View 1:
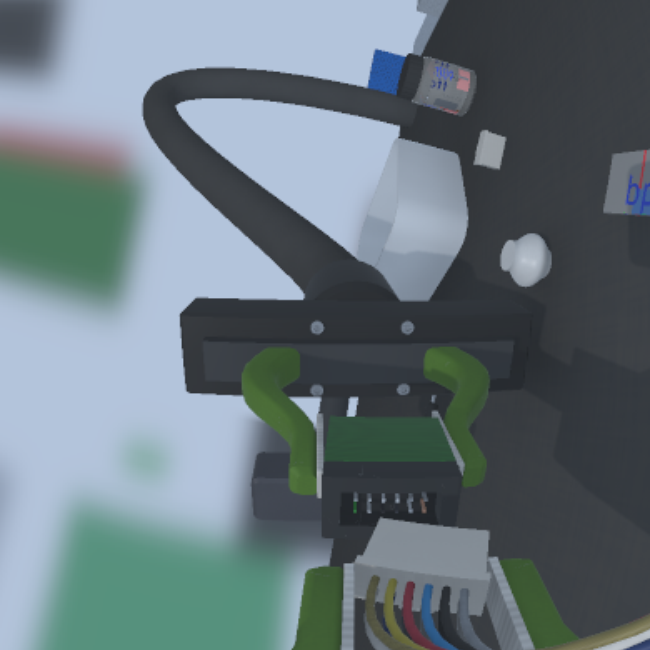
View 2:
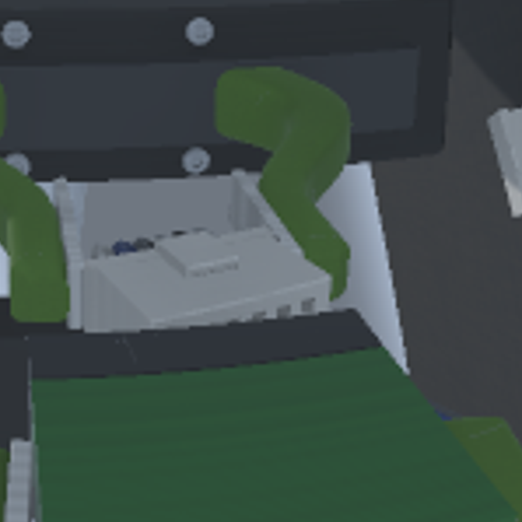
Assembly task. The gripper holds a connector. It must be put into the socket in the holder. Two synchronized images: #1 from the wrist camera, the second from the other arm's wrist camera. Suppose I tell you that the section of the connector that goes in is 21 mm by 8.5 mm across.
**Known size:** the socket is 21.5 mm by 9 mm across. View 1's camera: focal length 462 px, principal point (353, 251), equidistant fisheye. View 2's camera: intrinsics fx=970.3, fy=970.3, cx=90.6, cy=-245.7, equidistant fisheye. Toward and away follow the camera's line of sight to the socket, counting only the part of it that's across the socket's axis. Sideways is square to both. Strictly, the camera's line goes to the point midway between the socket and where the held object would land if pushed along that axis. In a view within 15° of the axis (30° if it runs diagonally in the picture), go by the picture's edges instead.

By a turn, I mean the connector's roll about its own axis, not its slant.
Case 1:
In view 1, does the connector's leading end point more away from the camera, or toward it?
away

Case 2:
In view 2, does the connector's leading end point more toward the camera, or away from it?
toward
